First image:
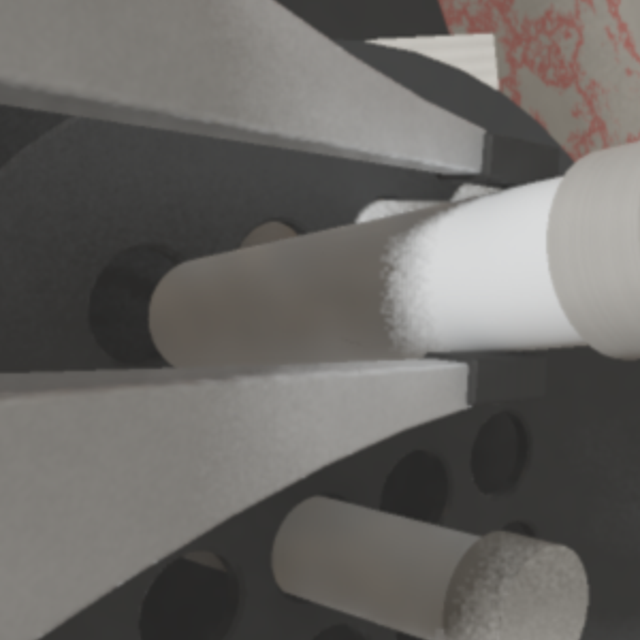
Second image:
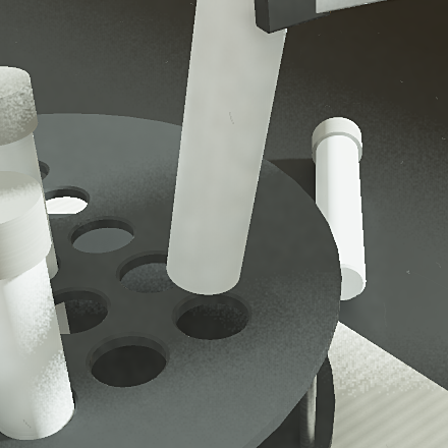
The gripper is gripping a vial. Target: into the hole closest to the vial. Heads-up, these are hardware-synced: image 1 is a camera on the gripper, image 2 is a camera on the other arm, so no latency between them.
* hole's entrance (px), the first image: (148, 307)
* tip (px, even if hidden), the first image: (203, 317)
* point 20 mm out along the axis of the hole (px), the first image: (207, 314)
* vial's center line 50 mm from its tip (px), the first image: (353, 294)
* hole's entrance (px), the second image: (211, 314)
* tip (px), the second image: (202, 272)
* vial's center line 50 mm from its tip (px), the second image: (224, 130)
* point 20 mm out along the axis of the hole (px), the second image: (208, 262)
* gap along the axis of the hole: 16.3 mm
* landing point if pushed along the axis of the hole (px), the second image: (205, 314)
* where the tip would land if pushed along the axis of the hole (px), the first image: (155, 311)
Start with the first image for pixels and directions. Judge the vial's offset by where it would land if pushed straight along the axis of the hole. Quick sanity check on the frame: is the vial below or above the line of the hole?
Below
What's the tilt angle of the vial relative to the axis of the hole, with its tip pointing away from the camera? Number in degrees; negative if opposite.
+8
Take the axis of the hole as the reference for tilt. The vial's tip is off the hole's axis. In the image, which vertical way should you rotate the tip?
Up
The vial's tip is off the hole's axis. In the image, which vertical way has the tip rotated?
Down
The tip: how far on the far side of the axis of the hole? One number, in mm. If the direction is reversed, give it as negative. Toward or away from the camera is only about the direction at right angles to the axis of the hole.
+1.9
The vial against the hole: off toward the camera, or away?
away
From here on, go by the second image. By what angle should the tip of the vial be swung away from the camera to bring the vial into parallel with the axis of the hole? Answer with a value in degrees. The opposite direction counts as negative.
-5
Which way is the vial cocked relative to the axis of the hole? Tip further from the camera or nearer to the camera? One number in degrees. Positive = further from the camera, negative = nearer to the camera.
+5
